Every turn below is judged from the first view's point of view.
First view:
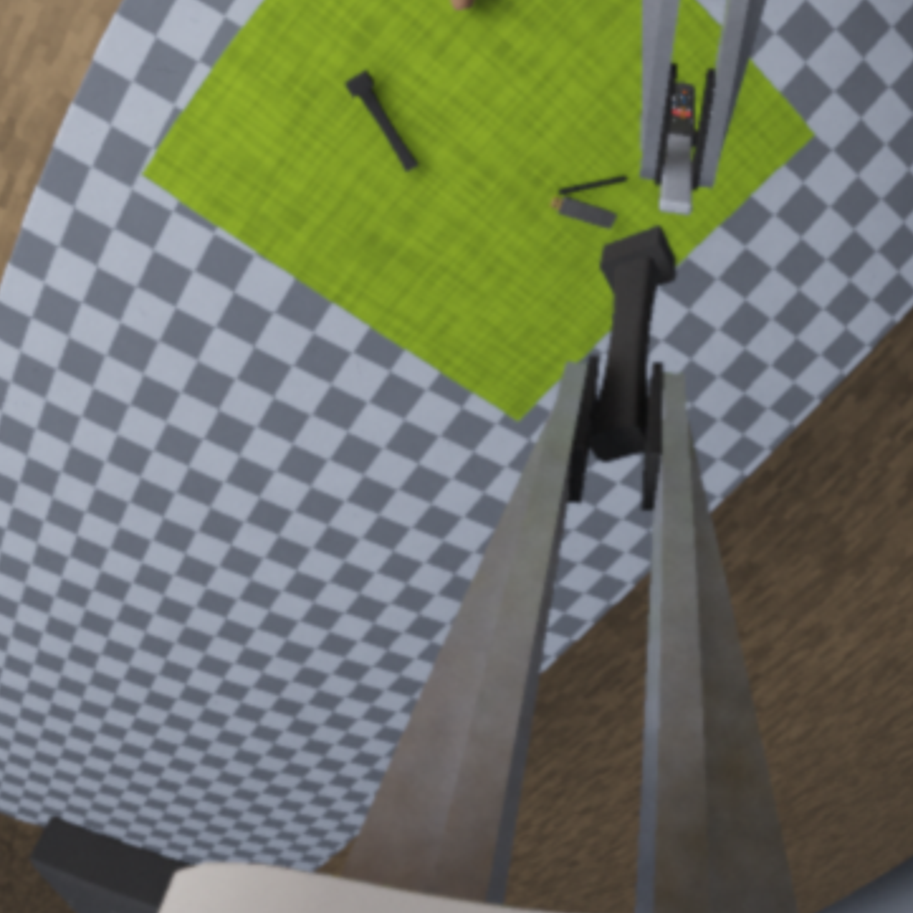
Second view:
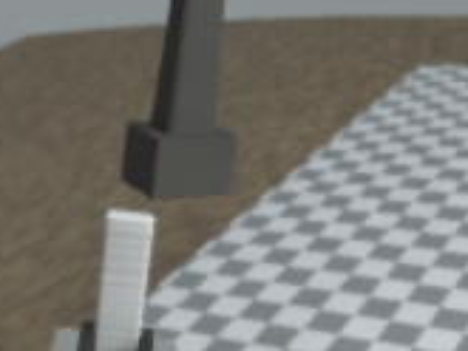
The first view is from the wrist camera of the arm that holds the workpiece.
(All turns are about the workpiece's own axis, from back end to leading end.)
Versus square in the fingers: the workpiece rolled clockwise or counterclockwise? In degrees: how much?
counterclockwise, 29°
